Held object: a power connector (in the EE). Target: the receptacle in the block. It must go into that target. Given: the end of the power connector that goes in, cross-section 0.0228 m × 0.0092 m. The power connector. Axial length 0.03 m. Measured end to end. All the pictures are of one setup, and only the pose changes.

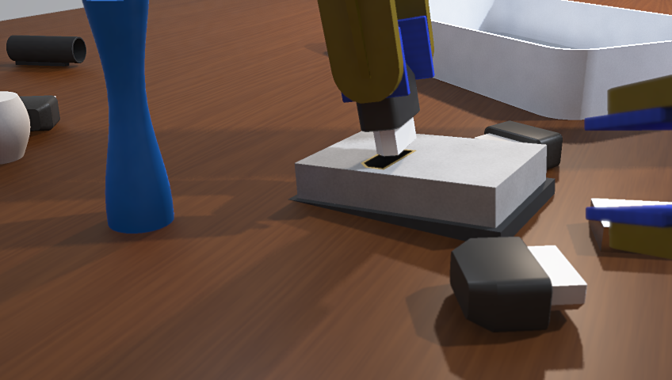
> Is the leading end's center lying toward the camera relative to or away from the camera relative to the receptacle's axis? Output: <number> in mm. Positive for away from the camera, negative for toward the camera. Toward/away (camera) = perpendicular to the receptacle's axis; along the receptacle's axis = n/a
2.3

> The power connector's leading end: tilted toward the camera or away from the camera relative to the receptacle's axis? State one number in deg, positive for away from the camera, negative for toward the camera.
-2.3

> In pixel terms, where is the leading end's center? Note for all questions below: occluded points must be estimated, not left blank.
(395, 147)

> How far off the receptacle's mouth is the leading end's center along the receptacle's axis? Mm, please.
3.2 mm

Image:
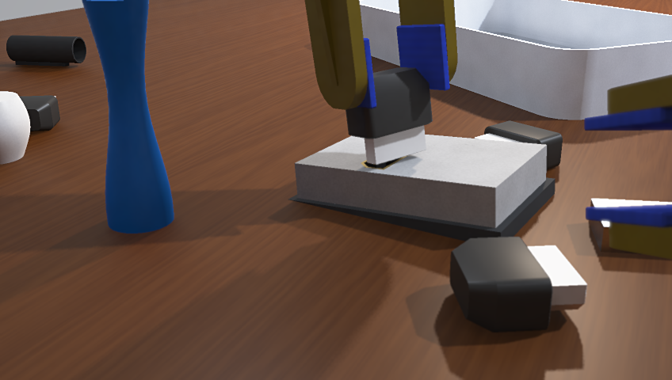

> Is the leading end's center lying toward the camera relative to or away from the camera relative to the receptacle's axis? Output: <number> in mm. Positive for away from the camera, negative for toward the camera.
-3.7

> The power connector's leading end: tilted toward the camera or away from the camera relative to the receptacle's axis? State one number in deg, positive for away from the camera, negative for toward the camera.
-2.5

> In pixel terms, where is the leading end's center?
(393, 155)

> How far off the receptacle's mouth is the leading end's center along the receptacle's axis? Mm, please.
1.9 mm

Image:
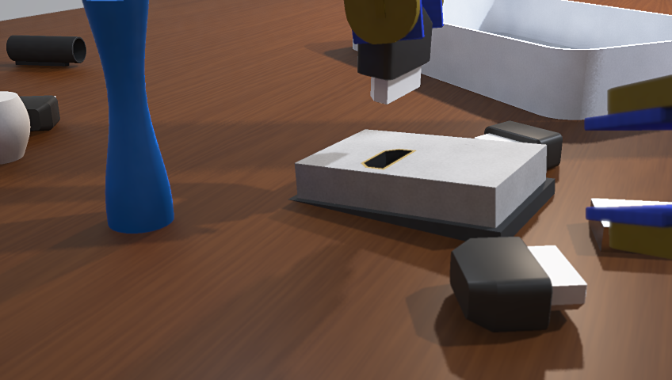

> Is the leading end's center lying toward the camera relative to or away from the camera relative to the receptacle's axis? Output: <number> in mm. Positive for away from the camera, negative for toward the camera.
6.5

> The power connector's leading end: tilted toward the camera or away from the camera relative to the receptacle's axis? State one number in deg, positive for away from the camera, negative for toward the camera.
9.0

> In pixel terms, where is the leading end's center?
(393, 93)

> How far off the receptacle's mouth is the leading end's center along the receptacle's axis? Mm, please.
22.6 mm

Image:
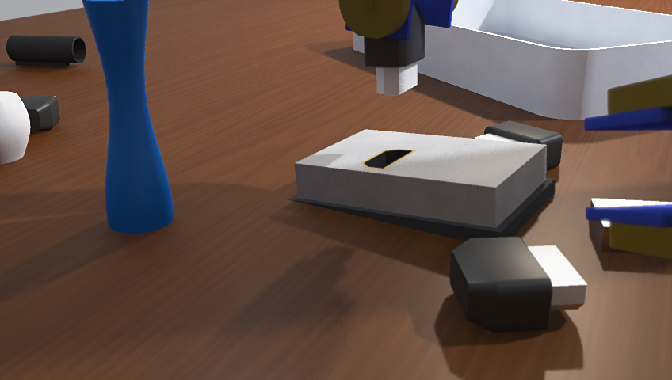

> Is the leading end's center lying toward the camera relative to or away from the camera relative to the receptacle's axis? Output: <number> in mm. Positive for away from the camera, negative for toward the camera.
3.9

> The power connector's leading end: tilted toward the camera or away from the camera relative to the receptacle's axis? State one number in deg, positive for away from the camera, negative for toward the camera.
-2.2

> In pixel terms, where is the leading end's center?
(396, 90)

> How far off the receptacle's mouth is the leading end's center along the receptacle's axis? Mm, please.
24.2 mm

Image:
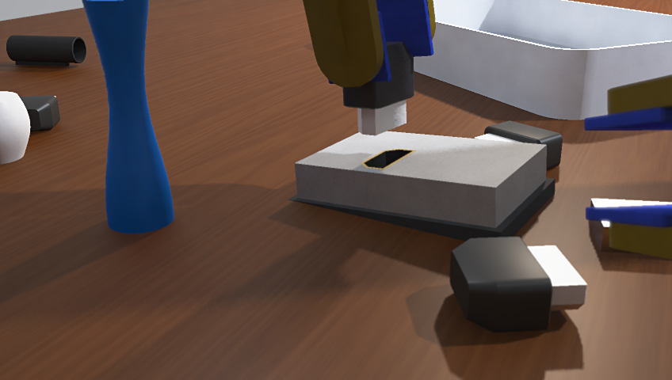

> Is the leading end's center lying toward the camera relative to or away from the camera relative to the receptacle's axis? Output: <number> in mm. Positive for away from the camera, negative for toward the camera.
0.9

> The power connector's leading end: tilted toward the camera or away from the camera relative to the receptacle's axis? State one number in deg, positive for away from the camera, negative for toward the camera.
-2.2

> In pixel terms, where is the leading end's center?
(380, 128)

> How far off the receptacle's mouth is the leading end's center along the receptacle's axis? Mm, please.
11.0 mm

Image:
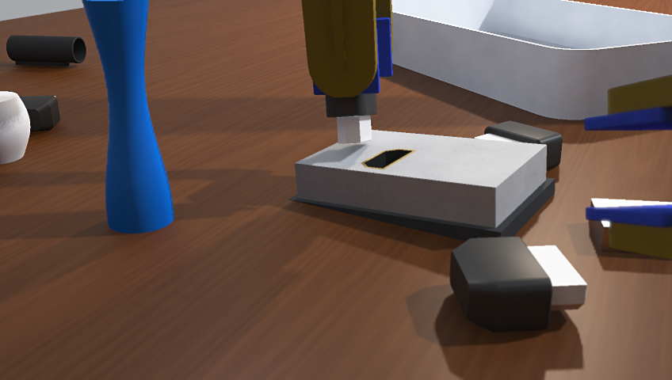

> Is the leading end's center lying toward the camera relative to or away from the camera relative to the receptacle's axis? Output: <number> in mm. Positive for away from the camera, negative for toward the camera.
11.7

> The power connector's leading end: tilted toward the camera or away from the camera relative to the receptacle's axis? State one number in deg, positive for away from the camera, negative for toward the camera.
-13.1

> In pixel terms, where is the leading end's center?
(354, 142)

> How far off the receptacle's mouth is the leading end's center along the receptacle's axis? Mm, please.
3.6 mm

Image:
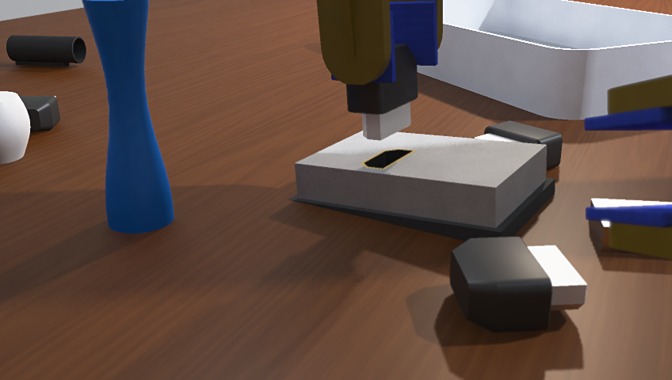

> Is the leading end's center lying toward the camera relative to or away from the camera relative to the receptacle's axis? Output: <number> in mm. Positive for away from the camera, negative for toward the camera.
0.0

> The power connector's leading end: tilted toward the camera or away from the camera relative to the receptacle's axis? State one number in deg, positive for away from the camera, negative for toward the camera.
0.0

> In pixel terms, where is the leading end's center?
(385, 131)

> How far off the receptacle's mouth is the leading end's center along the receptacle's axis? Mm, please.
10.0 mm

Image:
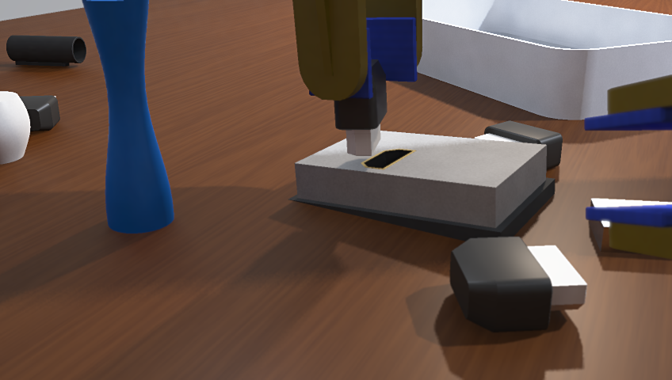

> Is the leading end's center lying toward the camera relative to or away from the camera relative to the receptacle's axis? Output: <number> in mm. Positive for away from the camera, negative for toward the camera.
-3.0

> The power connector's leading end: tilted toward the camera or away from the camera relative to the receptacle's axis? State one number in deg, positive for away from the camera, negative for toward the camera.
-0.9

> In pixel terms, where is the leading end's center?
(363, 147)

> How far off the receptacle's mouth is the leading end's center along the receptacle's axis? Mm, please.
5.4 mm
